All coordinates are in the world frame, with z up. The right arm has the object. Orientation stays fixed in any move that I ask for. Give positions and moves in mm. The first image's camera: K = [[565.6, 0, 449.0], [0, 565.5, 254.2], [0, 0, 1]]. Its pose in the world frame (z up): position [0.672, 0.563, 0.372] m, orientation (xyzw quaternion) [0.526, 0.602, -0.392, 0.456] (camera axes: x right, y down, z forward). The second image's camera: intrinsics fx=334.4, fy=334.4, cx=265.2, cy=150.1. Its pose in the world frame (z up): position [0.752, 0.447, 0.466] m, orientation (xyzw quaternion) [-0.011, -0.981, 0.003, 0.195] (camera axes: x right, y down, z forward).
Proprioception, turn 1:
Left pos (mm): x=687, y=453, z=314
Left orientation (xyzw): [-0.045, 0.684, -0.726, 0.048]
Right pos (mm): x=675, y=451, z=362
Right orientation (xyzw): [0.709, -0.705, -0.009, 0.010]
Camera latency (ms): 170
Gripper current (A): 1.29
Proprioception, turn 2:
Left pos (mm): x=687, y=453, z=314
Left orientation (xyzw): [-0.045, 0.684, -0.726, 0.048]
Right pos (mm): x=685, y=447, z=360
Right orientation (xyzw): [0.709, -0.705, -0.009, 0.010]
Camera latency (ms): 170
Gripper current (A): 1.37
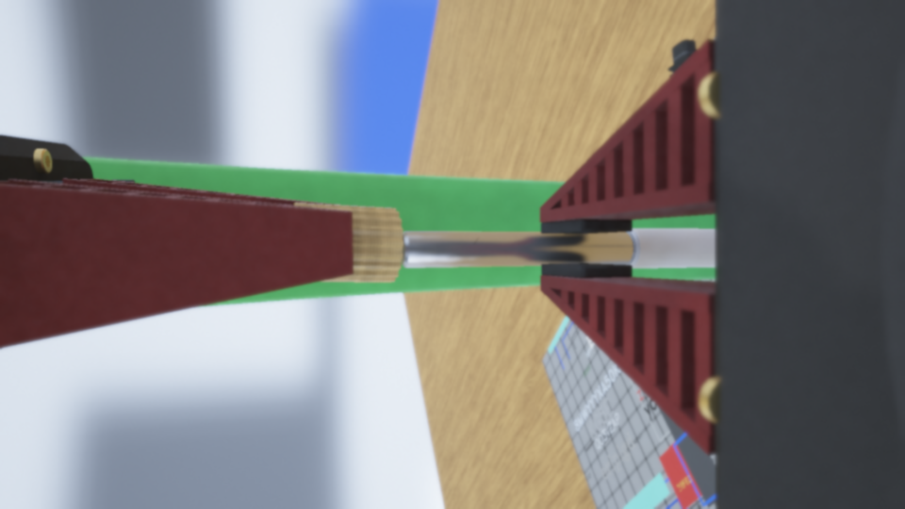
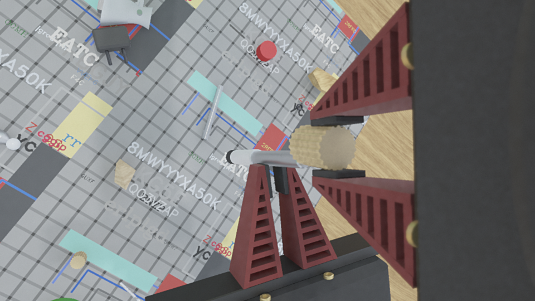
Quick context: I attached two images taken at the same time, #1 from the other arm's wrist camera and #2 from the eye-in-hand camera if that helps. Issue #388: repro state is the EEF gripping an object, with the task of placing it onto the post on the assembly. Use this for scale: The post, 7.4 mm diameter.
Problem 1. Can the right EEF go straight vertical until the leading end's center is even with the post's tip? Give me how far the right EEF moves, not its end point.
x=0, y=0, z=-1
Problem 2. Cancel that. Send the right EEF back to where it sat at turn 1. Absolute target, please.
x=675, y=451, z=362
